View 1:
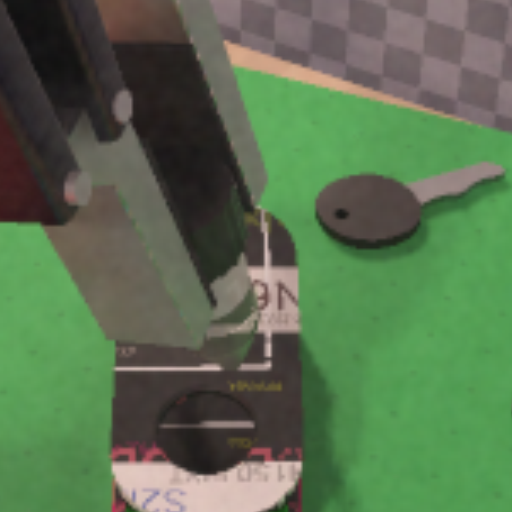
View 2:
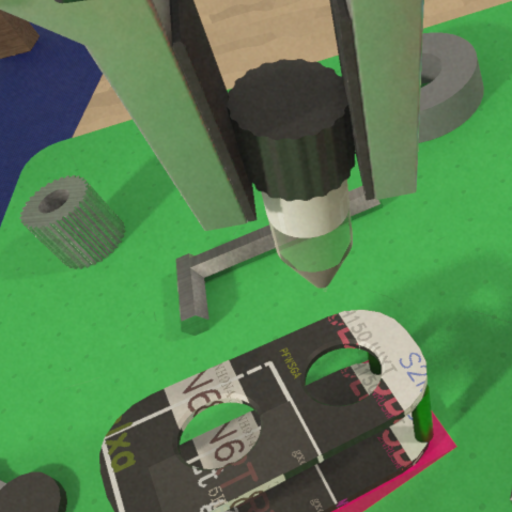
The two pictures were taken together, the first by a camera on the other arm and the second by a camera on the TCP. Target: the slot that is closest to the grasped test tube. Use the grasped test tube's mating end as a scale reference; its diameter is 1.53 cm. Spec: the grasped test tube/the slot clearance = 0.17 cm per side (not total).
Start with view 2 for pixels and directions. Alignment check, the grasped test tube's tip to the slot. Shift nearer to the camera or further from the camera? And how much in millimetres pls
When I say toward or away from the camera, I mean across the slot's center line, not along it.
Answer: 4.6 mm nearer
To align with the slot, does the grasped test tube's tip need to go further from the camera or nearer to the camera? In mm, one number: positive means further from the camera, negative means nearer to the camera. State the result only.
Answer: -4.6
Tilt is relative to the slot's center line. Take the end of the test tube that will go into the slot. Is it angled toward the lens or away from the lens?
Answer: Away from the lens
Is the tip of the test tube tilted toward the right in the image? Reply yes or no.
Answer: no
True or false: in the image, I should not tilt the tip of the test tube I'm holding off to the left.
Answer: True
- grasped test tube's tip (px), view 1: (231, 362)
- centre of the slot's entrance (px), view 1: (207, 429)
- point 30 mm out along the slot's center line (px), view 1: (206, 343)
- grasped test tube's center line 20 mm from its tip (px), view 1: (209, 298)
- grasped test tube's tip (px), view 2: (321, 281)
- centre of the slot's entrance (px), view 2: (342, 371)
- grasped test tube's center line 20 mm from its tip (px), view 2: (310, 220)
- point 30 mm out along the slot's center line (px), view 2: (321, 282)
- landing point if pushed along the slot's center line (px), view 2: (339, 356)
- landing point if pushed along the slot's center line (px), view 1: (230, 435)
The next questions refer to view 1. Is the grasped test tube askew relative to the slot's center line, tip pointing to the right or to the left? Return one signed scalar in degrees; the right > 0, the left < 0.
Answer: 11
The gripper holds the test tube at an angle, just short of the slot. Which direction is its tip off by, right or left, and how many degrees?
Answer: Right, 11 degrees
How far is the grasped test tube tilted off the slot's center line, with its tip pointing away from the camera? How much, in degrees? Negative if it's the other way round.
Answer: -1
